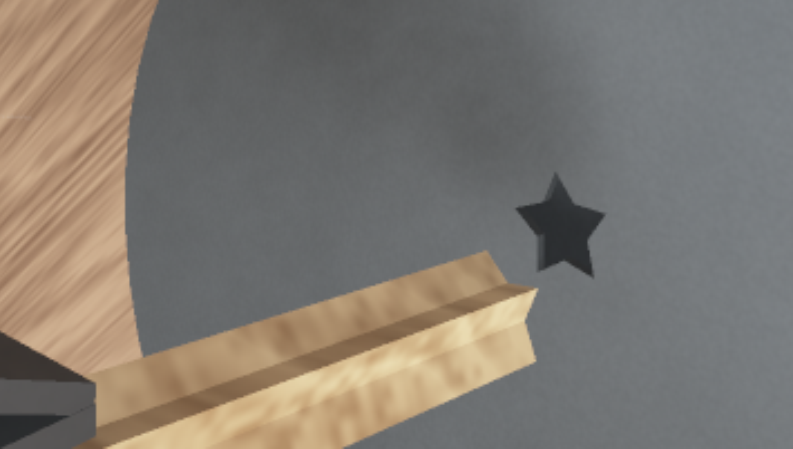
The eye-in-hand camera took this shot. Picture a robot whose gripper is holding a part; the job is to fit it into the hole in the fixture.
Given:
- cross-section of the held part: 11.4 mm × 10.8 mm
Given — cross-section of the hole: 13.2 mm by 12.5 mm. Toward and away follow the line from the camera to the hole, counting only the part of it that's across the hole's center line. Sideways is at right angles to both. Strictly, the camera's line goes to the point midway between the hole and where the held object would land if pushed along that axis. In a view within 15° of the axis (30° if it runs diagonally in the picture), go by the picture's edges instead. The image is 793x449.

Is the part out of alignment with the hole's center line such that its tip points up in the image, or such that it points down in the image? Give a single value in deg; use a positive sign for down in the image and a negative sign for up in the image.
4
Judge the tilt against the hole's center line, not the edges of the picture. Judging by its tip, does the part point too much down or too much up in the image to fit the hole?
down
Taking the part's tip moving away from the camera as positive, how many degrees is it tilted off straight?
-4°
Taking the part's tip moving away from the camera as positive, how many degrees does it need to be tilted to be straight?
4°
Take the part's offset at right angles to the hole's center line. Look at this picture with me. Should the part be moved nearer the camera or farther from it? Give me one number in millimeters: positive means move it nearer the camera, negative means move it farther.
-6.1 mm
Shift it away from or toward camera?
Away
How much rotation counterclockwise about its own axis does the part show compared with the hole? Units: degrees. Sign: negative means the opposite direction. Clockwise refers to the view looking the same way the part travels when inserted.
11
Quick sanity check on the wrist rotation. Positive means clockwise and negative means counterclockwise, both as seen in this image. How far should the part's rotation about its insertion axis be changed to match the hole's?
11°
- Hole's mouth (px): (560, 228)
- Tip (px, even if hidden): (503, 310)
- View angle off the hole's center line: 36°
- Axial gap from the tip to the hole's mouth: 23.0 mm
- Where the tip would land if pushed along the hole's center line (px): (617, 250)
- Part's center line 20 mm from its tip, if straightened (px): (367, 381)
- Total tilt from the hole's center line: 6°
